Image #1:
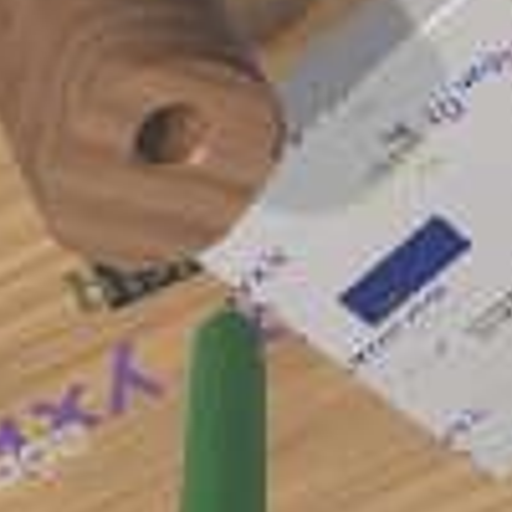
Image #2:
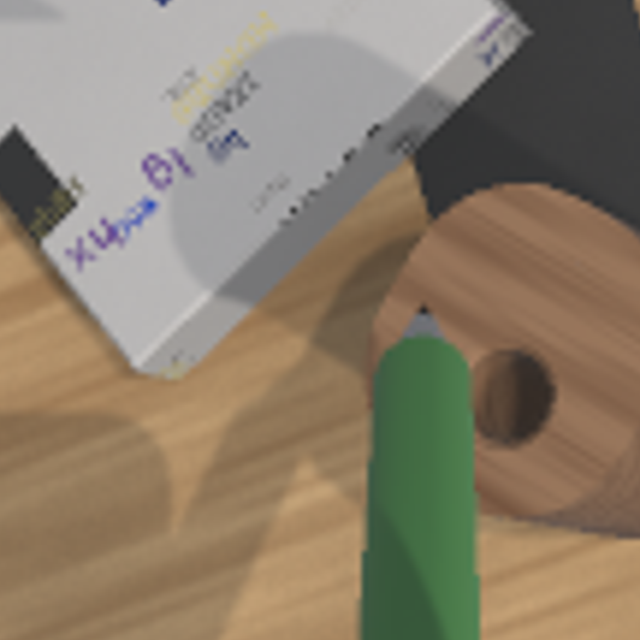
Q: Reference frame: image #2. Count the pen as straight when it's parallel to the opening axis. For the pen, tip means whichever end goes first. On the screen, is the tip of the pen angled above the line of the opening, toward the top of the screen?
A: Yes

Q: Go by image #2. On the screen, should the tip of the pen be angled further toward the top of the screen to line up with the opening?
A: No

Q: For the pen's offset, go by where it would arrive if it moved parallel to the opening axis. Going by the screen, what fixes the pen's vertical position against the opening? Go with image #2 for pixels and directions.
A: Bring it lower

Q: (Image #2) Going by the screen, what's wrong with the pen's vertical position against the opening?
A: It's high

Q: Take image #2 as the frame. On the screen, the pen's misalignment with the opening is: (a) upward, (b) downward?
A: (a) upward

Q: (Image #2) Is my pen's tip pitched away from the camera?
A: Yes.

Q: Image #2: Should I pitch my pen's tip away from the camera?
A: No.

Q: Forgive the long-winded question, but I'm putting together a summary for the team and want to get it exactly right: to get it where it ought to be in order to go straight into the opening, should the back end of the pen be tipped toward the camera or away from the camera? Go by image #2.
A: Away
